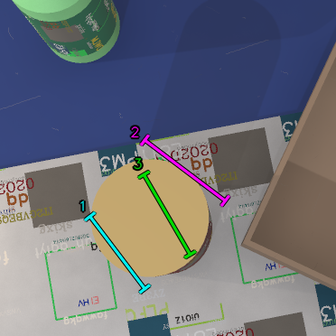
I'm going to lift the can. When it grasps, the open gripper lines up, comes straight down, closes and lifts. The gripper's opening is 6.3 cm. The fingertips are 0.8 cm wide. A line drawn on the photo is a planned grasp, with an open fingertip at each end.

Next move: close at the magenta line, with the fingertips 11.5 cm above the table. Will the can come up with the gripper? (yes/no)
no
